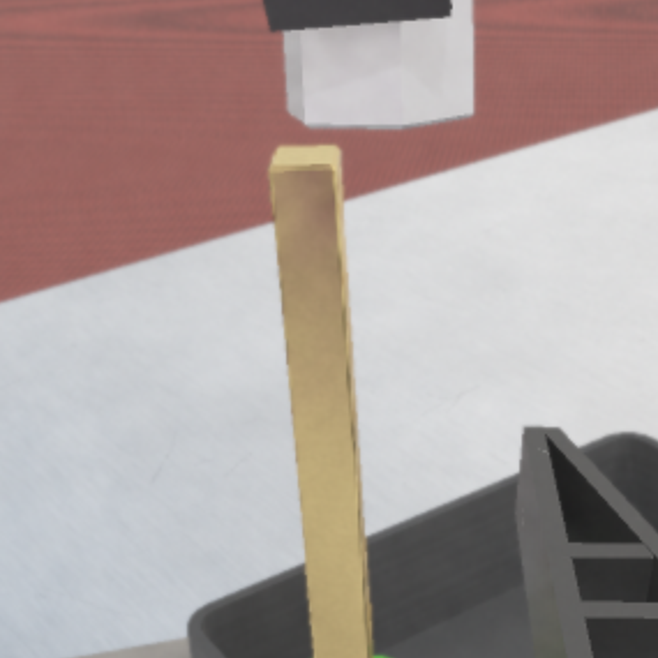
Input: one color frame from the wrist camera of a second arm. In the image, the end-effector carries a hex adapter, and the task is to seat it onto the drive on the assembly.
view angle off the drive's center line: 72°

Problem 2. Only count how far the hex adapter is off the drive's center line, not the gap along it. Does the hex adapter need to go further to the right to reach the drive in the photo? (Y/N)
N

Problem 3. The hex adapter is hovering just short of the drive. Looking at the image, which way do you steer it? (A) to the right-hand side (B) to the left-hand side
B
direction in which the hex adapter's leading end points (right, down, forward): [0.02, 0.94, 0.35]

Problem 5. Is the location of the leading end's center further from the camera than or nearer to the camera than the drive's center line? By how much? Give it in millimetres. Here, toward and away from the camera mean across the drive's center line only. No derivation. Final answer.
nearer, 35.2 mm

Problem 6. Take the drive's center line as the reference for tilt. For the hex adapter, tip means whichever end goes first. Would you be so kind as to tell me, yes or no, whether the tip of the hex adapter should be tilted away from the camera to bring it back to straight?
Yes

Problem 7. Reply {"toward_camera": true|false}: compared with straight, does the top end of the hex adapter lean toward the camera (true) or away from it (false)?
{"toward_camera": false}
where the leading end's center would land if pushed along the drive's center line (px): (388, 304)
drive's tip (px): (304, 155)
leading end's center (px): (379, 116)

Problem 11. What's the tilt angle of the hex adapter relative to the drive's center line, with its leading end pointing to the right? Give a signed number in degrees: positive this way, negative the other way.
-1

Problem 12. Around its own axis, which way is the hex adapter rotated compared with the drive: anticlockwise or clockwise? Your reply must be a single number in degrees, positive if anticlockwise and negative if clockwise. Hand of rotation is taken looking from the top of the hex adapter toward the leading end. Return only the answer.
16

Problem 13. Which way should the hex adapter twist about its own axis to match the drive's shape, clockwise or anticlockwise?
clockwise
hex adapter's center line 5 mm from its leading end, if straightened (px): (375, 41)
